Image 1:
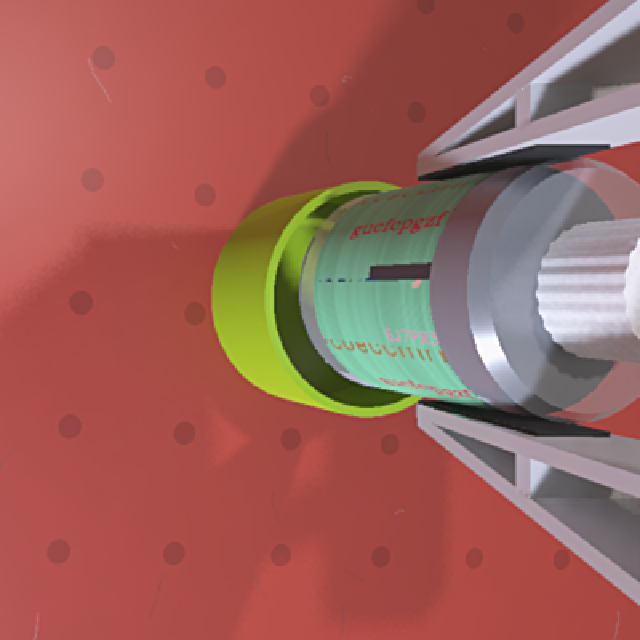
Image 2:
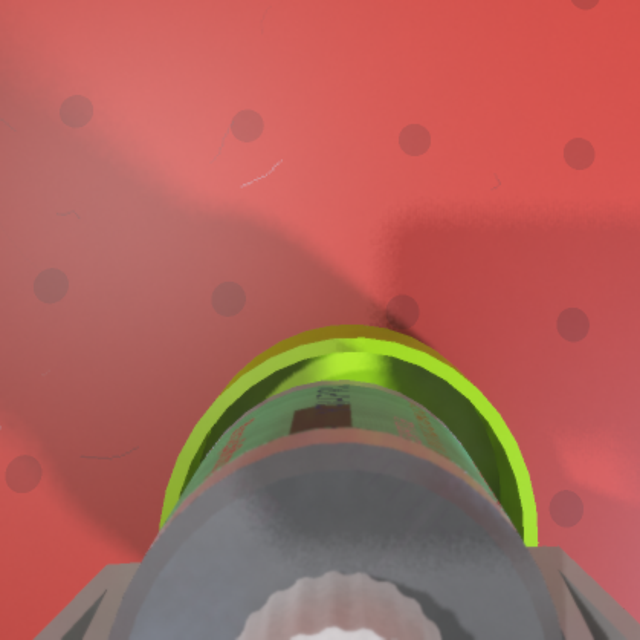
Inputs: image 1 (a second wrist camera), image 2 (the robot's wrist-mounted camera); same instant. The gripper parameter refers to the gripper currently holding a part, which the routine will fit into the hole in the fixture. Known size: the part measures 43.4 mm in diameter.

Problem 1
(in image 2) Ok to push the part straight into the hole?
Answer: Yes. It's lined up and straight, so push it straight in.
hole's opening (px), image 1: [370, 299]
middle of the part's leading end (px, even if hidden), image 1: [378, 290]
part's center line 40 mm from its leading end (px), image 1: [563, 290]
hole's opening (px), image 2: [350, 534]
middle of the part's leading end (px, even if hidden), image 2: [336, 539]
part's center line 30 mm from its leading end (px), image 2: [337, 632]
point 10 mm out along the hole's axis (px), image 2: [352, 559]
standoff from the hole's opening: 2 mm
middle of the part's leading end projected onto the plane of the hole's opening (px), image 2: [336, 534]
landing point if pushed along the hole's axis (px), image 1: [371, 290]
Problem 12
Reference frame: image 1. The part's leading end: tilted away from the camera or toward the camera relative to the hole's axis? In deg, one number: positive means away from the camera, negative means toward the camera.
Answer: 0
